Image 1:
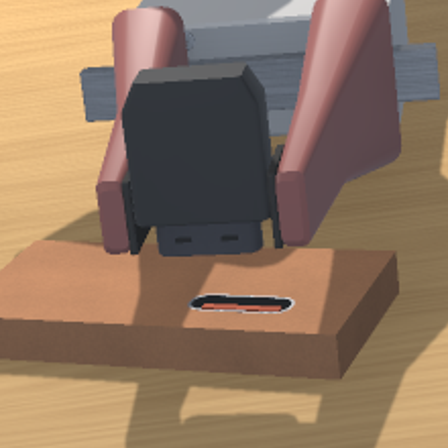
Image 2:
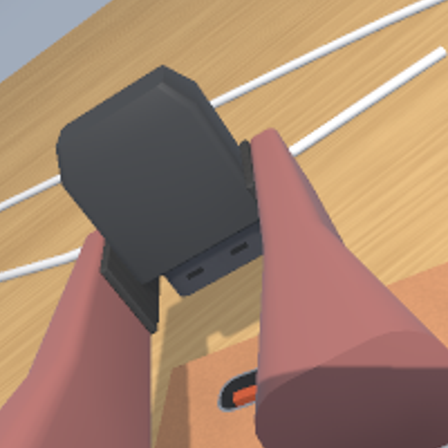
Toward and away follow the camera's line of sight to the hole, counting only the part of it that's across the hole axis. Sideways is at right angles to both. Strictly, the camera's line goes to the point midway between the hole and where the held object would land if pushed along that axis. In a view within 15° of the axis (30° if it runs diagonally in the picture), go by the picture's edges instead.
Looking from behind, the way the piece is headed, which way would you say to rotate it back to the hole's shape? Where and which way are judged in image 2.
Clockwise.
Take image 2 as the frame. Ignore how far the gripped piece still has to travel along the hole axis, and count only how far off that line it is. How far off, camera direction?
12.8 mm too far from the camera.
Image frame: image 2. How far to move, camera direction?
12.8 mm toward the camera.
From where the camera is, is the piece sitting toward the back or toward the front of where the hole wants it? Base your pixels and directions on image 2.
back
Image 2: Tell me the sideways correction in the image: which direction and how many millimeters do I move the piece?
Left, 6.5 mm
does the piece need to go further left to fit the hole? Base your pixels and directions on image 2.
yes
